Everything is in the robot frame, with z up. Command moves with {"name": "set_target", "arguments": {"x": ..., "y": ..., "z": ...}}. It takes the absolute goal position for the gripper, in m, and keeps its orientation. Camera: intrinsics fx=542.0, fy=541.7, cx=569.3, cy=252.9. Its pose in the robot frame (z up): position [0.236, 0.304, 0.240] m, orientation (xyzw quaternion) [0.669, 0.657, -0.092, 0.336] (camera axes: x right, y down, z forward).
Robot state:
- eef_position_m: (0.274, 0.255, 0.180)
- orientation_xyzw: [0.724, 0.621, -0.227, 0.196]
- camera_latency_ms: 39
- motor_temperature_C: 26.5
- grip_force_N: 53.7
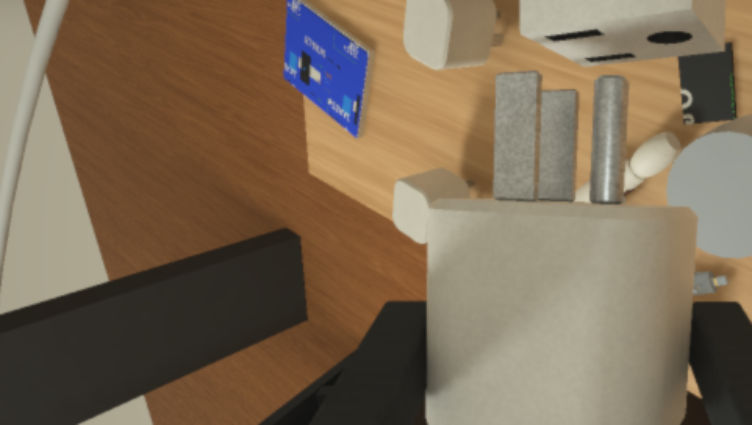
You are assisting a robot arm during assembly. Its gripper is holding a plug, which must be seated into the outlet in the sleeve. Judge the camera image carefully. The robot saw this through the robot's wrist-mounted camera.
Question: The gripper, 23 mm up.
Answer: {"name": "set_target", "arguments": {"x": 0.274, "y": 0.255, "z": 0.203}}

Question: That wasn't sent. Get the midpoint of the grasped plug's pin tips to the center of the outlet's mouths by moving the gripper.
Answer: {"name": "set_target", "arguments": {"x": 0.270, "y": 0.262, "z": 0.176}}

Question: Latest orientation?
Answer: [0.724, 0.621, -0.227, 0.196]
